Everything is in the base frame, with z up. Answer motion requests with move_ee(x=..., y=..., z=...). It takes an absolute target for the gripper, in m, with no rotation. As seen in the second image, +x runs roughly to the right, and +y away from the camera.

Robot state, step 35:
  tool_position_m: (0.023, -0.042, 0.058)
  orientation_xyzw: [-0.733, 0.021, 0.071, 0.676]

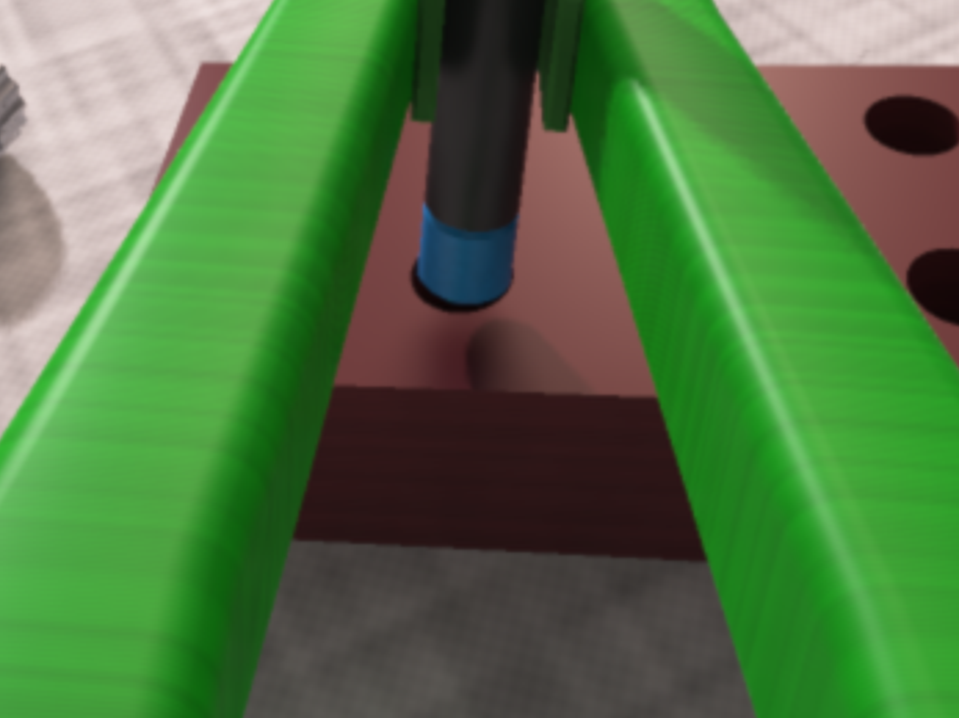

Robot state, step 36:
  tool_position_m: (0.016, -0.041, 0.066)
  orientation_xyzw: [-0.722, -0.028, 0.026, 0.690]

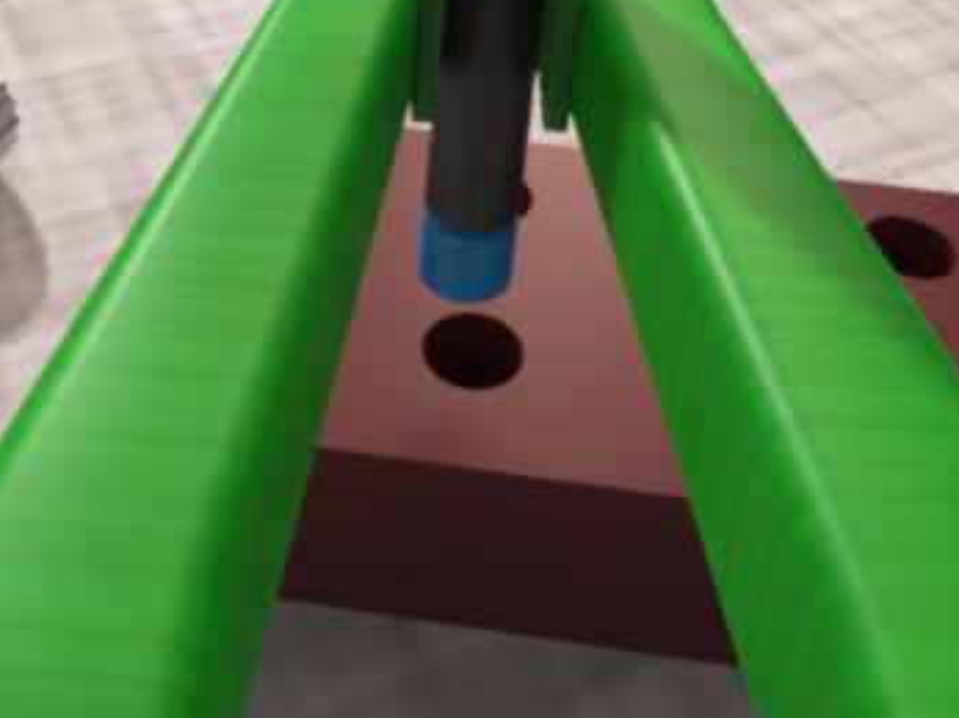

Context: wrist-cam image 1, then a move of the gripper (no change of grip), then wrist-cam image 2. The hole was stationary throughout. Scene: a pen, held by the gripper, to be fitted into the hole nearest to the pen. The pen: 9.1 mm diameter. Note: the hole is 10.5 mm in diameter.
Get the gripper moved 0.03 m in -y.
move_ee(x=0.016, y=-0.071, z=0.066)
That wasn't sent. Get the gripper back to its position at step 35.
move_ee(x=0.023, y=-0.042, z=0.058)
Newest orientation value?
[-0.722, -0.028, 0.026, 0.690]
